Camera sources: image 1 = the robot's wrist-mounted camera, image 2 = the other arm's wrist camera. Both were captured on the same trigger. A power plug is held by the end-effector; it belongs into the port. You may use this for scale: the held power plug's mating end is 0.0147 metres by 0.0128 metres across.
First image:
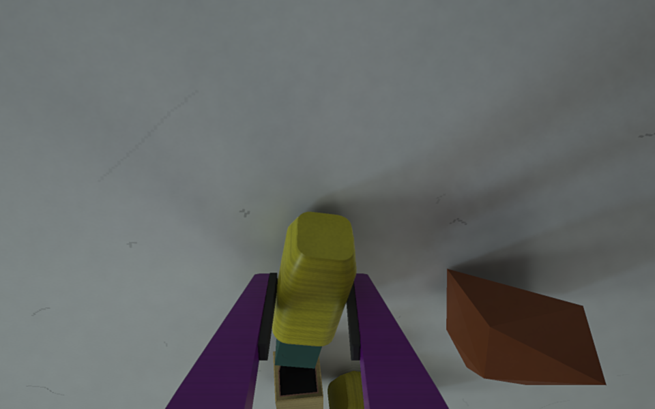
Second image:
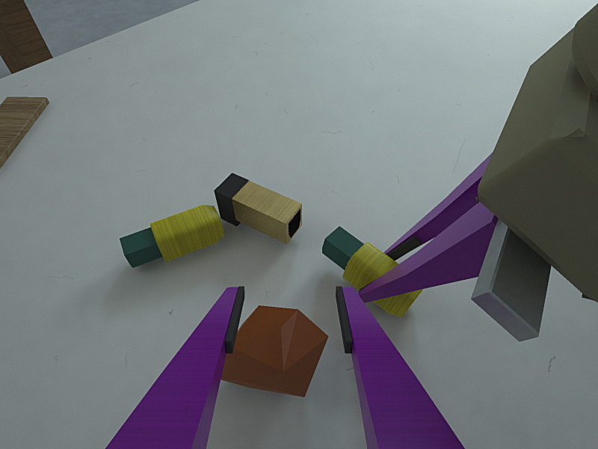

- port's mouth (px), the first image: (297, 373)
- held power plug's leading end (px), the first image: (295, 346)
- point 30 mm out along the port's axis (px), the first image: (294, 336)
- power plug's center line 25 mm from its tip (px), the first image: (307, 301)
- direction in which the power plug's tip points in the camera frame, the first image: [-0.17, 0.72, 0.67]
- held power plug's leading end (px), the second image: (329, 240)
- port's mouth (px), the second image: (294, 224)
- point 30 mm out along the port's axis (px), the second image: (342, 246)
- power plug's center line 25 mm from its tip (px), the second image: (366, 268)
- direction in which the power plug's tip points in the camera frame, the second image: [-0.75, -0.57, 0.34]
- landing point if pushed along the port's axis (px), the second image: (294, 224)
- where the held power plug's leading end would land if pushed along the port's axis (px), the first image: (297, 373)

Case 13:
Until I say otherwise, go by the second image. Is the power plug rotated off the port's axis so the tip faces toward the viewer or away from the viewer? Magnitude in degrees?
2° away

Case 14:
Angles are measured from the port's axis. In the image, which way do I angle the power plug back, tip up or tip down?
Tip down

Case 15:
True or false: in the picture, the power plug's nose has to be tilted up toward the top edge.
False

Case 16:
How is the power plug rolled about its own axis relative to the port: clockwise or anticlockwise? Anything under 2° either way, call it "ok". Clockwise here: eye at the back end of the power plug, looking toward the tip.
clockwise

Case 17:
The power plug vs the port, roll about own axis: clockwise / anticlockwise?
clockwise
